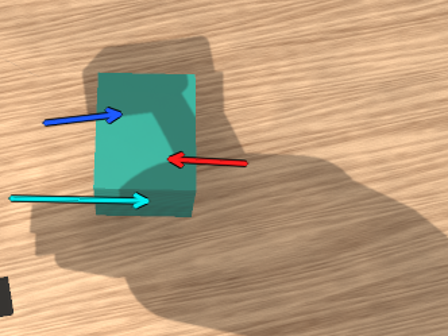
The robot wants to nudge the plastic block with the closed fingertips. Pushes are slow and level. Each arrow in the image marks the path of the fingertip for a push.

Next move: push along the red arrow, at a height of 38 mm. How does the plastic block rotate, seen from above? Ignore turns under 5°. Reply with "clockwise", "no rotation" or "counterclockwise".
clockwise
